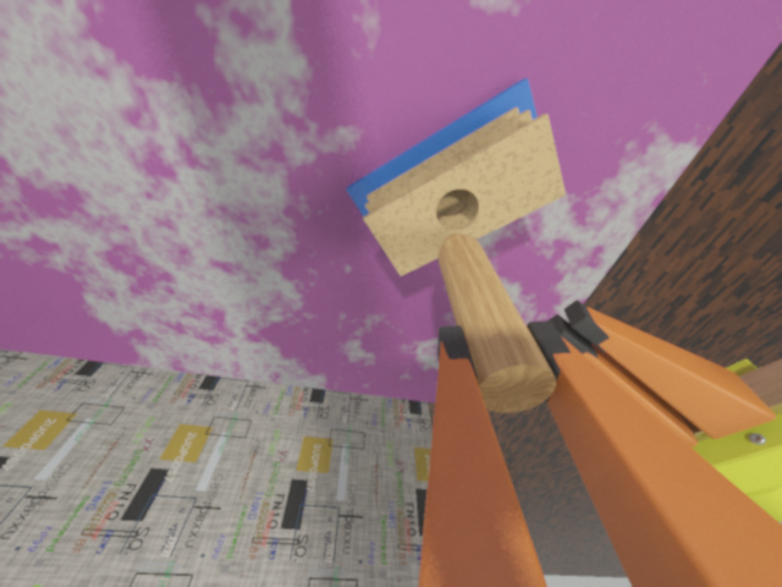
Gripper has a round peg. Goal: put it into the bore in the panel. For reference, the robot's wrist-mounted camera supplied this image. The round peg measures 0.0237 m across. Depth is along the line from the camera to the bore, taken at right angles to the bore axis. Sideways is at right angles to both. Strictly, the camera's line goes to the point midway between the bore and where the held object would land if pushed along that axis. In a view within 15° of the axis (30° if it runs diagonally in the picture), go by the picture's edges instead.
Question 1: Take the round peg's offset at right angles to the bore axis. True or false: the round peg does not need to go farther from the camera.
True
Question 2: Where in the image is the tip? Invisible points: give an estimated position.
[455, 243]
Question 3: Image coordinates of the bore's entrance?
[457, 210]
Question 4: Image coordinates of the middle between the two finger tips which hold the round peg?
[491, 339]
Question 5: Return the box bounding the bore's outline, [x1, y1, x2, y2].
[435, 188, 479, 230]
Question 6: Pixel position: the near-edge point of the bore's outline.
[448, 191]
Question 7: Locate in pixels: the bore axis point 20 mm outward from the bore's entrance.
[465, 224]
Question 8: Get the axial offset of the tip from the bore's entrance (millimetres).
6.5 mm
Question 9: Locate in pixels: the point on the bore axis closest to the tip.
[459, 214]
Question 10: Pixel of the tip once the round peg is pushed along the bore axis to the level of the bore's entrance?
[452, 238]
